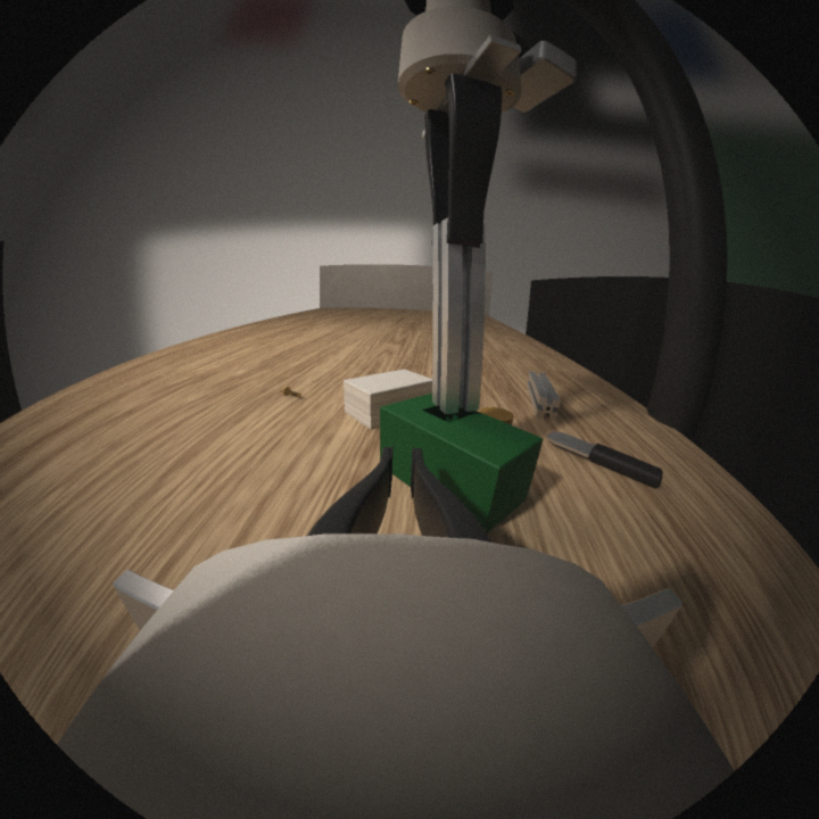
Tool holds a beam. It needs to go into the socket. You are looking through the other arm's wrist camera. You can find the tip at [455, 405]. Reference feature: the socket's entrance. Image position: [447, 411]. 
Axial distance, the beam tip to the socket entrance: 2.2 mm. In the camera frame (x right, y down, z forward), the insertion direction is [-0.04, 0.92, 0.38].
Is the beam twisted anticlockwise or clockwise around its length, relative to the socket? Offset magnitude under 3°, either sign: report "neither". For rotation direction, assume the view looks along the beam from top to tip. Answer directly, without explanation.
clockwise

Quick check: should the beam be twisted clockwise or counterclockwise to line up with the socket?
counterclockwise

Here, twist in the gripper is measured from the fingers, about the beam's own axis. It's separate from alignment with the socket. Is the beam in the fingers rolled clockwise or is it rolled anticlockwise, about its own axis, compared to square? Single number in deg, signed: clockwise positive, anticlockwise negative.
-4

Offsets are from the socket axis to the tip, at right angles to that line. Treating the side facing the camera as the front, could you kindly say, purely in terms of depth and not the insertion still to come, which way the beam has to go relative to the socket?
Toward the front

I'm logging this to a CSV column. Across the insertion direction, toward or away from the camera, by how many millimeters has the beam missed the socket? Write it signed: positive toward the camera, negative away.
-5

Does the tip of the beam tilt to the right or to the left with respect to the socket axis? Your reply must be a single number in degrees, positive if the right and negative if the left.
3

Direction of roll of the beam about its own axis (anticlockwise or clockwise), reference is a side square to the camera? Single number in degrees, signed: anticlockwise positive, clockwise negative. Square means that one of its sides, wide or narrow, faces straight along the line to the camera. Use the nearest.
25

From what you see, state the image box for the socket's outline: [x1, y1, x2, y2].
[421, 402, 474, 423]

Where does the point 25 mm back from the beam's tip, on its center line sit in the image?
[456, 361]

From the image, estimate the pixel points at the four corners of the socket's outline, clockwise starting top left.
[421, 409], [446, 402], [474, 413], [449, 423]

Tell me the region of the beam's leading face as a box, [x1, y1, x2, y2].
[432, 398, 479, 414]

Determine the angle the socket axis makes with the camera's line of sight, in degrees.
68

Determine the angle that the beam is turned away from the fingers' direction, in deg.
3

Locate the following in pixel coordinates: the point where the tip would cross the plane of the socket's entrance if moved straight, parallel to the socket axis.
[454, 409]

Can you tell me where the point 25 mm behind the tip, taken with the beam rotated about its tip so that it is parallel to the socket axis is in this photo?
[459, 362]
